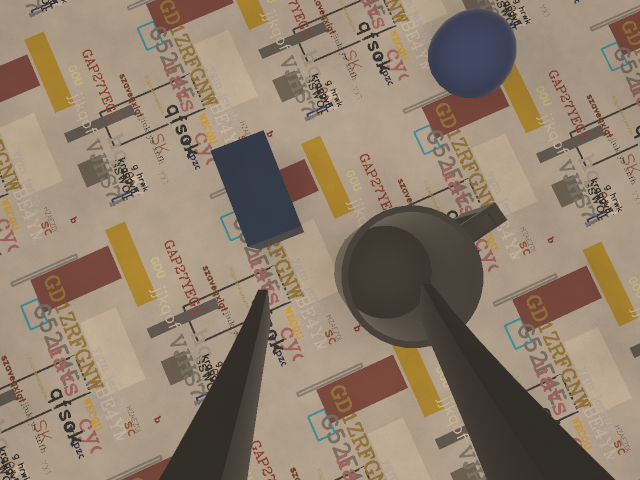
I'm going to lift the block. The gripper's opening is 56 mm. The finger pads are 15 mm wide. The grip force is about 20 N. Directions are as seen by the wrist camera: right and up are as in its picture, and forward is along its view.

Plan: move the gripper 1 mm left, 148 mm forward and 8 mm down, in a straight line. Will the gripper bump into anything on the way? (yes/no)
yes

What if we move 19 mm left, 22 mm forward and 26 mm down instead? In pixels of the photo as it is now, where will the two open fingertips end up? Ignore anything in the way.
[232, 356] and [363, 352]

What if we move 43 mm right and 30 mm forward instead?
[375, 293] and [500, 289]

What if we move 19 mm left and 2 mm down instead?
[217, 310] and [368, 305]

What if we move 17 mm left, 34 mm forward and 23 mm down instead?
[240, 342] and [363, 338]

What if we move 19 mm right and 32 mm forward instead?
[319, 293] and [443, 289]

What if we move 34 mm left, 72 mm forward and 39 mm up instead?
[224, 212] and [325, 209]

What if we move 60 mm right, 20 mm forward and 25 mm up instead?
[416, 237] and [548, 233]

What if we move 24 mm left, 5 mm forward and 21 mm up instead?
[208, 247] and [354, 243]
